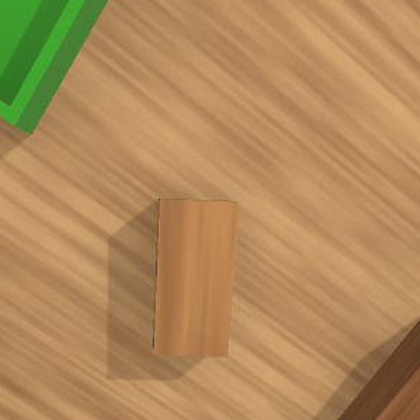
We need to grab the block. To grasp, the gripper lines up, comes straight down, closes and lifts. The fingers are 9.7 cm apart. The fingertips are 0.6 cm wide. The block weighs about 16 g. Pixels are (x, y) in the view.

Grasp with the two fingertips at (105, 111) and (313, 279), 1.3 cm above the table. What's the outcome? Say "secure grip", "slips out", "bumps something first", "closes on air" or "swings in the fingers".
slips out
